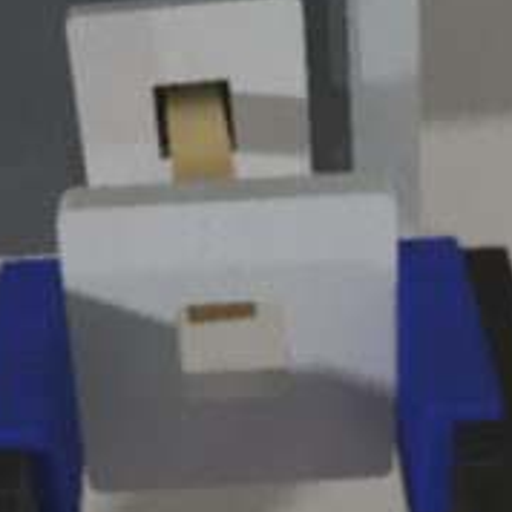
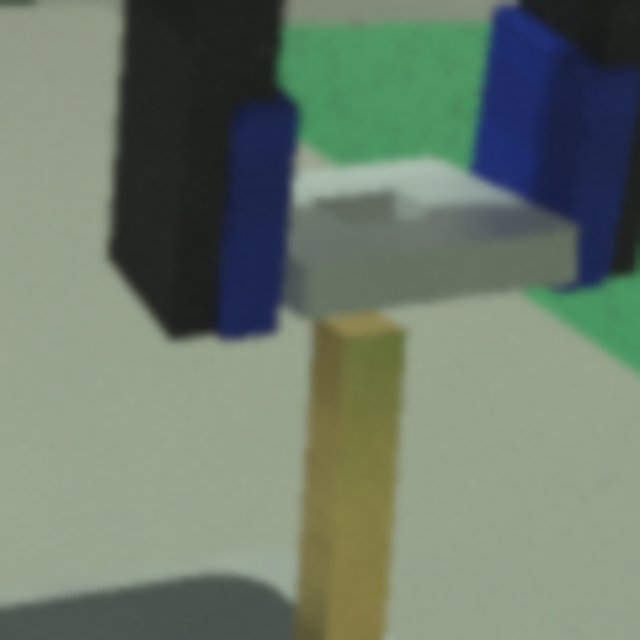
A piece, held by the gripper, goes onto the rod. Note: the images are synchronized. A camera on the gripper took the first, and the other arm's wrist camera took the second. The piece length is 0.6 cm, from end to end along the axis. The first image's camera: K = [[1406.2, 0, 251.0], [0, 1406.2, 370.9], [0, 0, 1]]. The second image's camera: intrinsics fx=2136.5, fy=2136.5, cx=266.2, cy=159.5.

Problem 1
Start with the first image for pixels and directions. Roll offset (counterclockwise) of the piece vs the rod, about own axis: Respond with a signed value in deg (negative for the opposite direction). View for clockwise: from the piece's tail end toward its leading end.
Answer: -2
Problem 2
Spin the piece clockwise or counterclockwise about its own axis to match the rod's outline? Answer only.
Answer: counterclockwise
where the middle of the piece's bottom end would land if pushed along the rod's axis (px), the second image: (368, 322)
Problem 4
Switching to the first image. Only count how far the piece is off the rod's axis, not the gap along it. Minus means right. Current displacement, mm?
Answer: -0.8 mm
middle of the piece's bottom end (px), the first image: (232, 324)
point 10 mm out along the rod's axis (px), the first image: (226, 333)
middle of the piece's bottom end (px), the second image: (373, 258)
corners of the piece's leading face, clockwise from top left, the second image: (178, 236), (431, 205), (581, 282), (303, 322)
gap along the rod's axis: 7.2 mm
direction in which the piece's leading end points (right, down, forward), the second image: [-0.01, 0.97, 0.25]
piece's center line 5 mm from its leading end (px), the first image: (234, 347)
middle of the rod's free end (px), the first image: (219, 290)
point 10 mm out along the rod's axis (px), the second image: (365, 233)
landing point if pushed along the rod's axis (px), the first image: (228, 293)
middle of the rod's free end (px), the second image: (359, 322)
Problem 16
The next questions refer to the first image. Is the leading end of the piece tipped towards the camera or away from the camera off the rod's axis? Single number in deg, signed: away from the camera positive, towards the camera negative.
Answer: 0
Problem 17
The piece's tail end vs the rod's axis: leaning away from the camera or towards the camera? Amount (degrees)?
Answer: 0°
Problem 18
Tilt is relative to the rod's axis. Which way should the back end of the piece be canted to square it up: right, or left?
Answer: It should be canted right.
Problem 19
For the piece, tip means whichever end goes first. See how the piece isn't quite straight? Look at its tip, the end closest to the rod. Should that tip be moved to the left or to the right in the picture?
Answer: Left
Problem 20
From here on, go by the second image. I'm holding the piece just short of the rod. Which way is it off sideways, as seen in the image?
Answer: Right.
